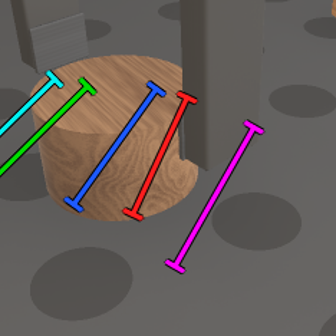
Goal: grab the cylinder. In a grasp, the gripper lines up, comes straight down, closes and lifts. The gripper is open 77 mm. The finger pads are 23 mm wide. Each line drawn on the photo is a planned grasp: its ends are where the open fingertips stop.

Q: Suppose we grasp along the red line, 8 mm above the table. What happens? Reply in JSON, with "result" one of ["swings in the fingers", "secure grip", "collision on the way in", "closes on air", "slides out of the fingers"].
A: {"result": "secure grip"}
